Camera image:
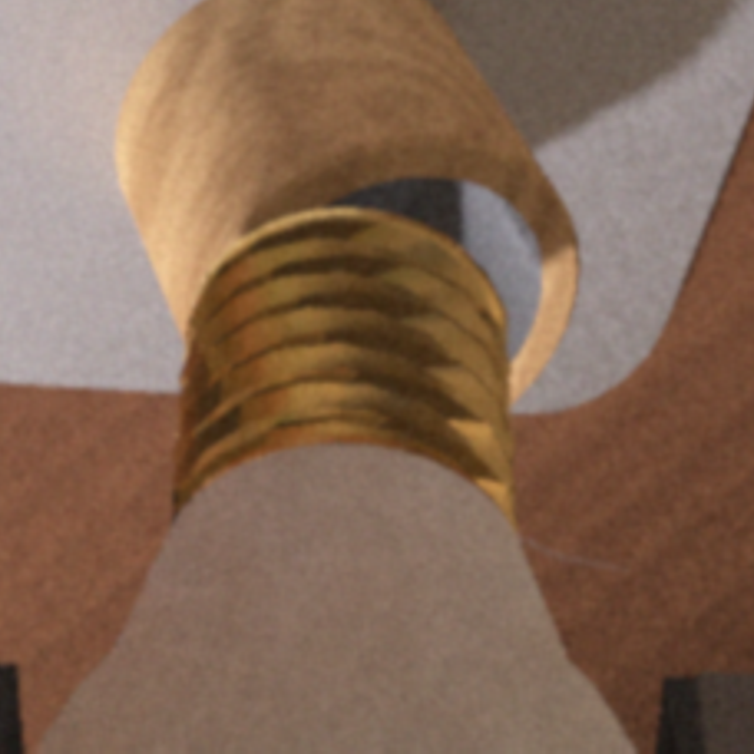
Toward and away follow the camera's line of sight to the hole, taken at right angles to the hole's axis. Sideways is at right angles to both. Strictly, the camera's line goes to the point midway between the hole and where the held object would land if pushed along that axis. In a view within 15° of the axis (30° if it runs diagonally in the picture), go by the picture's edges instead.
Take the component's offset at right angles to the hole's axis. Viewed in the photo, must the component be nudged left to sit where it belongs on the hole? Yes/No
No
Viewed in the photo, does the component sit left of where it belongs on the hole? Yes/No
Yes
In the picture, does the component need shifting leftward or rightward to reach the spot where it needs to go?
It needs shifting rightward.
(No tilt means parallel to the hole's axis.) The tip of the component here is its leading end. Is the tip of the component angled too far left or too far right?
Too far right
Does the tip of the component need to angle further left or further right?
Further left
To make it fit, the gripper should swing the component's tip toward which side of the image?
Left
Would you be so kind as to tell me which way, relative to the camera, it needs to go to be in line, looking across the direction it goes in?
Away from the camera
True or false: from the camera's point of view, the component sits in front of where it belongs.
True
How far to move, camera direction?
5.3 mm away from the camera.
